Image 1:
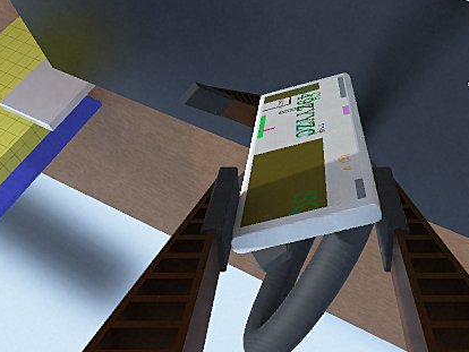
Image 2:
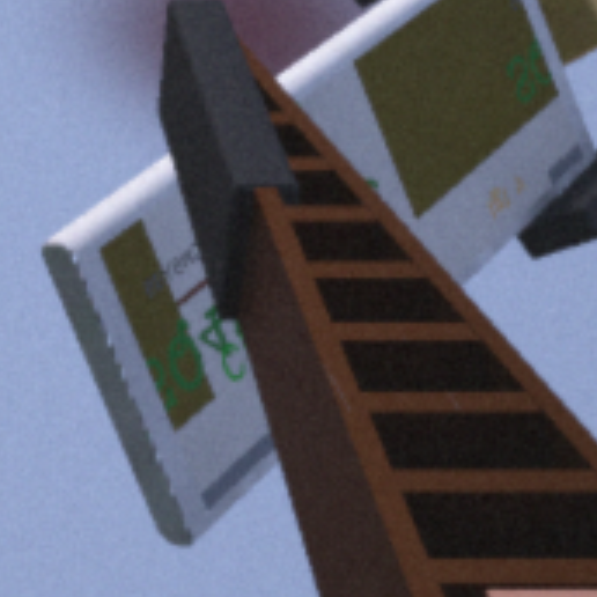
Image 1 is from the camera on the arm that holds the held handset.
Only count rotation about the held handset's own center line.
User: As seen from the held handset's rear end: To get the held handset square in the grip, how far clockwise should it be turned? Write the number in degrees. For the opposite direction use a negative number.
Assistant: 16
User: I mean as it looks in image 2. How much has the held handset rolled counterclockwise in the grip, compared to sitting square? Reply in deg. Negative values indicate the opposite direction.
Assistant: -16
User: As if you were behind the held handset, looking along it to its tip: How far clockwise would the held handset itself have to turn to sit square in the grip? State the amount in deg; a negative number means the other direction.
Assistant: 16
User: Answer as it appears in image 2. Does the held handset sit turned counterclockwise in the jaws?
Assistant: No
